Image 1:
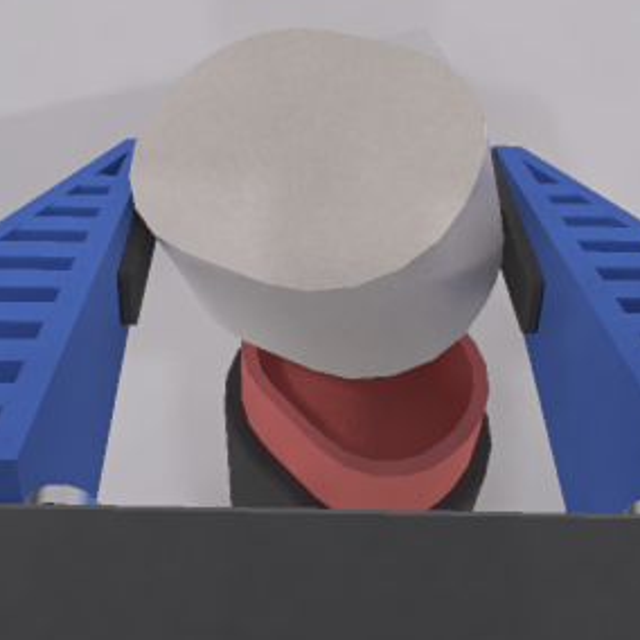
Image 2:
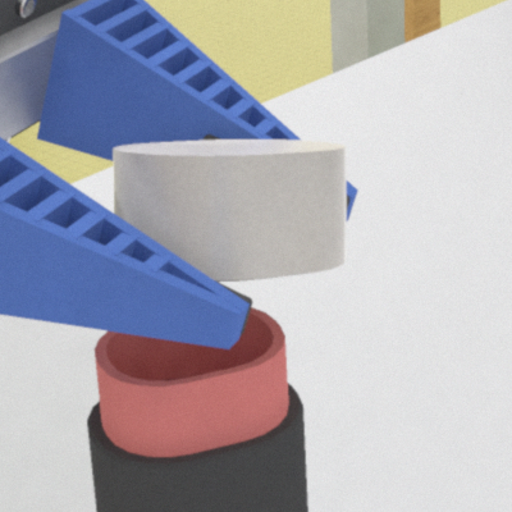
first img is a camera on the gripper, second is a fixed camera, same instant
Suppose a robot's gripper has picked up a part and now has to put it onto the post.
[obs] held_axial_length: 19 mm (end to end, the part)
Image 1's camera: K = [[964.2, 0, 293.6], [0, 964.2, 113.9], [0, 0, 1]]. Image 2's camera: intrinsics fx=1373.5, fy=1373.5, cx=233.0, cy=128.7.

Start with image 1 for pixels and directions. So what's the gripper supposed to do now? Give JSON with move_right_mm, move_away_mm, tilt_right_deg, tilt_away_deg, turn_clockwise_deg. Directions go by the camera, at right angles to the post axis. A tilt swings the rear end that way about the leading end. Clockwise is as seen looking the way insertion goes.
{"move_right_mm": 4.1, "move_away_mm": -6.4, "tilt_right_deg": 15, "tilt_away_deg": 6, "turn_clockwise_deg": 16}
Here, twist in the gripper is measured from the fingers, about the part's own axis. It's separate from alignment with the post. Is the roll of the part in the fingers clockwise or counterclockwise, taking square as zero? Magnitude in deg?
clockwise, 29 degrees
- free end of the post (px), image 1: (363, 356)
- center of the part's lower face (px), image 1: (340, 241)
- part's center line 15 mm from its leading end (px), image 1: (309, 166)
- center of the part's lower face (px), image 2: (230, 263)
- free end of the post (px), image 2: (189, 342)
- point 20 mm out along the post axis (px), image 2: (181, 231)
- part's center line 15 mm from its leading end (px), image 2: (230, 170)
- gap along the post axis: 14.0 mm
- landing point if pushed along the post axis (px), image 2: (235, 340)
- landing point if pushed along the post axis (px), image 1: (334, 308)
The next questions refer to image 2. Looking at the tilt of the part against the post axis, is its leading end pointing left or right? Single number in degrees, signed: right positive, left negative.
-4
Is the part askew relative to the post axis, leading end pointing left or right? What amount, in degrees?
left, 4 degrees
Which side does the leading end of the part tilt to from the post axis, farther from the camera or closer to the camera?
closer
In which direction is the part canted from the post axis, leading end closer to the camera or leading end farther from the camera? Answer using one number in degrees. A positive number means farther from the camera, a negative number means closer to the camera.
-16
